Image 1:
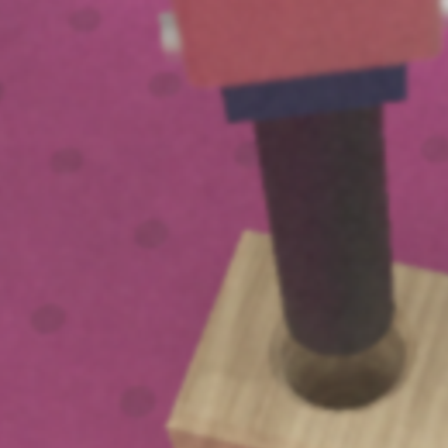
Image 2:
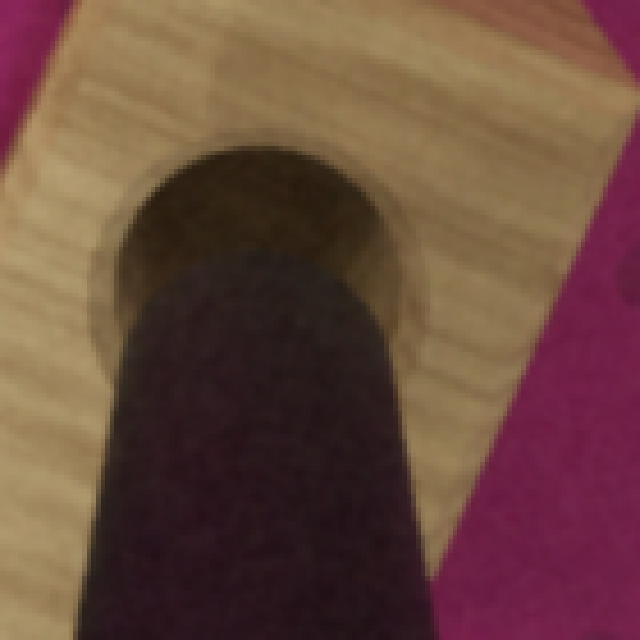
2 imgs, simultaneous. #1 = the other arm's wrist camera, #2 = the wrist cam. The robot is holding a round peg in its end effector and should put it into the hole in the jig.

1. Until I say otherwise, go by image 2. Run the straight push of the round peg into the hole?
Yes. It's lined up and straight, so push it straight in.
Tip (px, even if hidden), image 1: (340, 316)
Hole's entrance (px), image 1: (342, 350)
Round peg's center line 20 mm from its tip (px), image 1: (331, 236)
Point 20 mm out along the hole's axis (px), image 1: (333, 274)
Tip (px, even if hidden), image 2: (255, 373)
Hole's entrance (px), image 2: (257, 300)
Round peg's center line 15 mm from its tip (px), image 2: (255, 513)
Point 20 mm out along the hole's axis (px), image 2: (258, 462)
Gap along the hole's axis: 9 mm
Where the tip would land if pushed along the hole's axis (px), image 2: (255, 303)
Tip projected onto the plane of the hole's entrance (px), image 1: (344, 350)

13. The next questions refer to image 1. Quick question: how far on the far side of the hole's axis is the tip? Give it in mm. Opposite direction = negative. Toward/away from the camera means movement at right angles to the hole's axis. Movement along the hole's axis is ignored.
0
